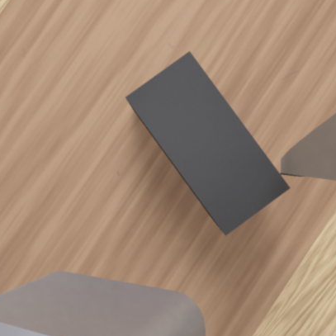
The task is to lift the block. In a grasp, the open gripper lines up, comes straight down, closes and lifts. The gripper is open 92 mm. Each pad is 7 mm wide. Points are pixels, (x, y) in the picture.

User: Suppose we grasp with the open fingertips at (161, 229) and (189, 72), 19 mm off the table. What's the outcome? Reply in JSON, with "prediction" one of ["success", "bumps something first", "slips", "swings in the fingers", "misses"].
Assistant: {"prediction": "bumps something first"}
